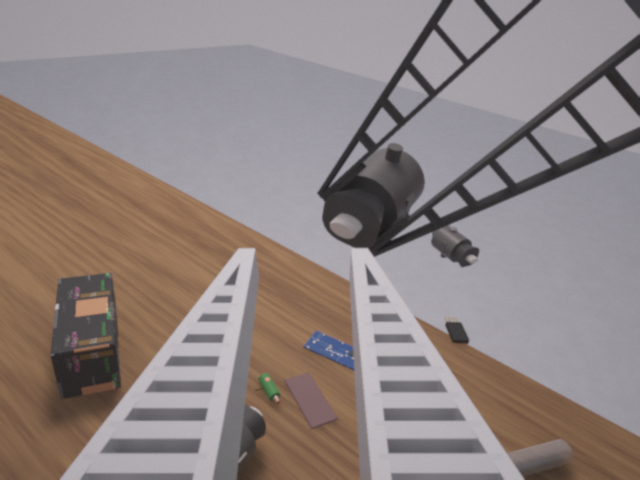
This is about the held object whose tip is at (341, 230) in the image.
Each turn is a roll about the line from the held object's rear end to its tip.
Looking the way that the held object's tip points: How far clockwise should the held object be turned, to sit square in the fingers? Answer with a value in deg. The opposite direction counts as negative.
-30
